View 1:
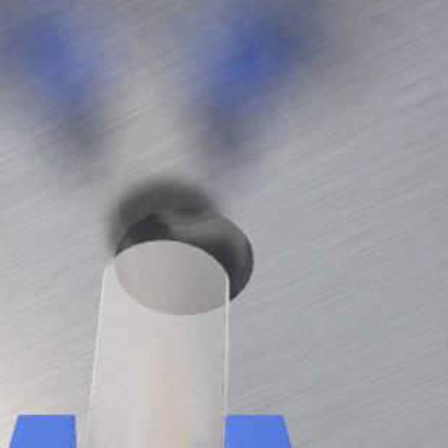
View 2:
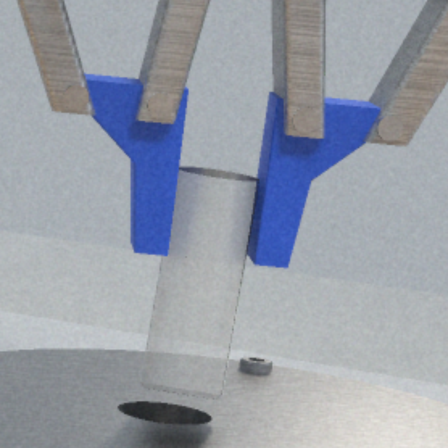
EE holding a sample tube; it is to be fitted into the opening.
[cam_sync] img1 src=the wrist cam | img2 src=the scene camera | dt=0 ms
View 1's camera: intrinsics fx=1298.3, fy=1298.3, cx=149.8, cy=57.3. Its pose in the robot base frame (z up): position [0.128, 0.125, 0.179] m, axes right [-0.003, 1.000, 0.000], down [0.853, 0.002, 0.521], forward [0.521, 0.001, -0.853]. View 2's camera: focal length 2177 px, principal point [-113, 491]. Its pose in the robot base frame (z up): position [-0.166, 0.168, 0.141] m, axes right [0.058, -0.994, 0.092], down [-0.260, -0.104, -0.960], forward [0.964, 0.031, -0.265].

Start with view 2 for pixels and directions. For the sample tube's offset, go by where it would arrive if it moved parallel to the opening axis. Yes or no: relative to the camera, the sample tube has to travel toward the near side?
No
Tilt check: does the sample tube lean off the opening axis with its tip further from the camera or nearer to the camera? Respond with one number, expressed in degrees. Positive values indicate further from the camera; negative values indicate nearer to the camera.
-12
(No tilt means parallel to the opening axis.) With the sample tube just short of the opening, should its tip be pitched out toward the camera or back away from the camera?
Back away from the camera
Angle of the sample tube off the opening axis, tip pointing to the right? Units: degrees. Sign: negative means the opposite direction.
-2
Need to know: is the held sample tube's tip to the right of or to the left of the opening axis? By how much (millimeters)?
2.4 mm right
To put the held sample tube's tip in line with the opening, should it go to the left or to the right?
Left
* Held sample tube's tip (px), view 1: [166, 276]
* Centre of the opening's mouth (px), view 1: [184, 263]
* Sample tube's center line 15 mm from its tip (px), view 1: [159, 380]
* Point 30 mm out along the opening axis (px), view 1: [190, 446]
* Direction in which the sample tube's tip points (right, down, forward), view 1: [0.06, -0.68, 0.73]
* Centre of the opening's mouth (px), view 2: [164, 412]
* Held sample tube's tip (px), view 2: [180, 393]
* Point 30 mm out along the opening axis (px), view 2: [185, 255]
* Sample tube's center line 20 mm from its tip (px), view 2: [198, 287]
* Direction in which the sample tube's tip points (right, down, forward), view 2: [-0.16, 0.98, 0.07]
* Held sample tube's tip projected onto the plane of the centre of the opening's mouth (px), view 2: [177, 415]
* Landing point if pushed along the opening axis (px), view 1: [166, 254]
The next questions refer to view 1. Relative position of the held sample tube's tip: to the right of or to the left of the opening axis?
Left
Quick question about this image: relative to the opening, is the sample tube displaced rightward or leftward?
It's displaced leftward.
